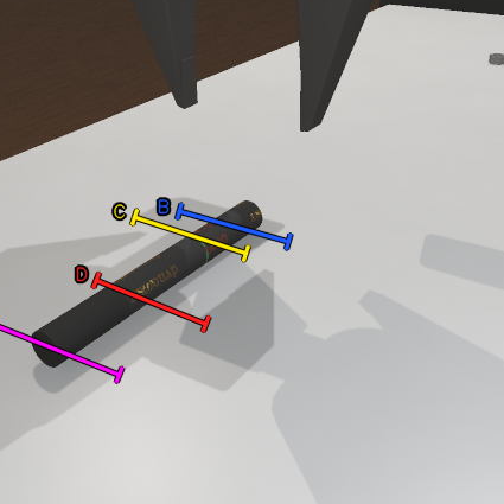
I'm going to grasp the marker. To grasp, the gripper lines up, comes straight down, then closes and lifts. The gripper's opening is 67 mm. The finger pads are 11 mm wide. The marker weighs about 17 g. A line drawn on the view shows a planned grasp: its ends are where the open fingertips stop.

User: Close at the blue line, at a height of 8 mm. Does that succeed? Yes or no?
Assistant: Yes
